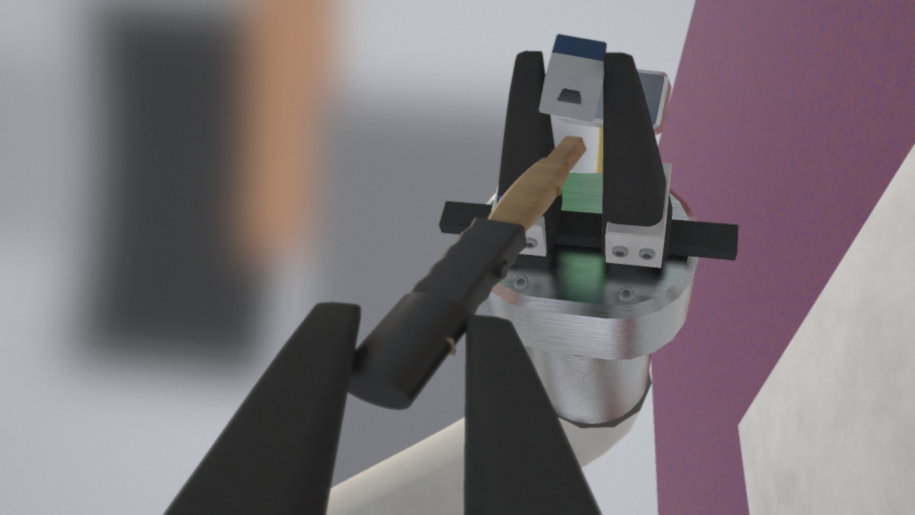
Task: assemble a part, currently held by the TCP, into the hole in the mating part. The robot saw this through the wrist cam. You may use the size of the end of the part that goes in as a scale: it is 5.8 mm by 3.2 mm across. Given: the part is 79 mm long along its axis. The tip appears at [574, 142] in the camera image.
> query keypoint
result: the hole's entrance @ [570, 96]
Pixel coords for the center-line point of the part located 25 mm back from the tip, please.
[527, 198]
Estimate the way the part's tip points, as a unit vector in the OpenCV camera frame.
[0.47, -0.55, 0.69]
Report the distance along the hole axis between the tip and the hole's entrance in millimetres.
22.4 mm
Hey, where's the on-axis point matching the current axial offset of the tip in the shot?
[562, 137]
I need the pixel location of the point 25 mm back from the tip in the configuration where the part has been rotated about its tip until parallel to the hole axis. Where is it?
[564, 202]
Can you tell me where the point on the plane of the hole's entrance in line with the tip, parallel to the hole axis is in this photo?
[580, 100]
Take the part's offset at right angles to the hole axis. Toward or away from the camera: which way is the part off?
Away from the camera
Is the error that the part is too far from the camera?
Yes
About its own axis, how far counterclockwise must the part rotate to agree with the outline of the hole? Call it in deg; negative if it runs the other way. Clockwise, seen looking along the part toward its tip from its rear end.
-14
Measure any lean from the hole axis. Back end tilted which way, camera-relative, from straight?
Away from the camera.
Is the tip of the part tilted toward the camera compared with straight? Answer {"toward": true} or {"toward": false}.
{"toward": true}
